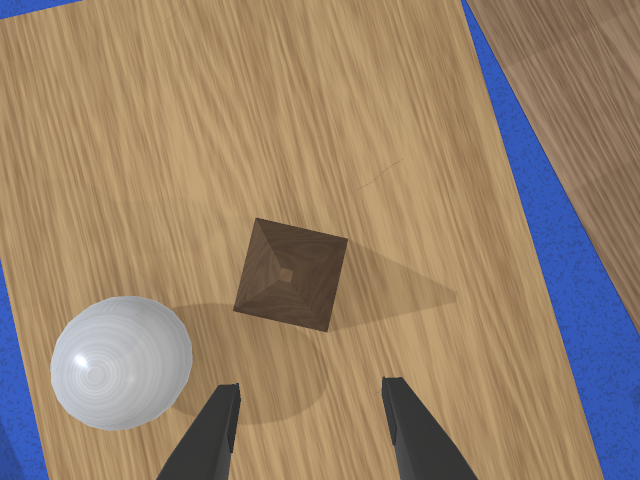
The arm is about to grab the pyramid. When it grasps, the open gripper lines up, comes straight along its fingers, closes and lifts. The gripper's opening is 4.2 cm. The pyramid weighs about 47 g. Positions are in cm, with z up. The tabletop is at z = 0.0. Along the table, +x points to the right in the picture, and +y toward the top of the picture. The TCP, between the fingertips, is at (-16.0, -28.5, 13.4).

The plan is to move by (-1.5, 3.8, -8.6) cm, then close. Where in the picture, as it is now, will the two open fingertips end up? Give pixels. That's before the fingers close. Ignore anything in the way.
(237, 266) and (322, 263)

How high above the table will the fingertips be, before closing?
4.8 cm

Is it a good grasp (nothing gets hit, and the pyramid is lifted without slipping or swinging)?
Yes.
